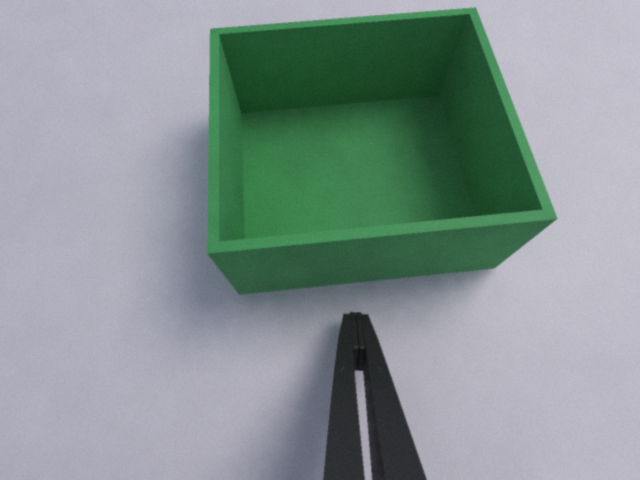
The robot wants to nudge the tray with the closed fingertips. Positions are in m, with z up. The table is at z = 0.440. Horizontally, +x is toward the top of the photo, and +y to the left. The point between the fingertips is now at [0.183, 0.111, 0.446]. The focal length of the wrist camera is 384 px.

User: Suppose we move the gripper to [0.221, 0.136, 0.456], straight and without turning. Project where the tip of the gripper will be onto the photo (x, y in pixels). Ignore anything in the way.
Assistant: [297, 233]

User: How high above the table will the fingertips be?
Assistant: 0.016 m

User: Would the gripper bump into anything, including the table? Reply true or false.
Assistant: true

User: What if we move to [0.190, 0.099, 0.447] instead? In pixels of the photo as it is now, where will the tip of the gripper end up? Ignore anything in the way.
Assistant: [380, 306]

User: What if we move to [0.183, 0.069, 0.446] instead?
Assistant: [451, 322]

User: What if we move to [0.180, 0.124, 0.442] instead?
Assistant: [323, 330]

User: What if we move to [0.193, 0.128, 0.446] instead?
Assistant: [314, 299]
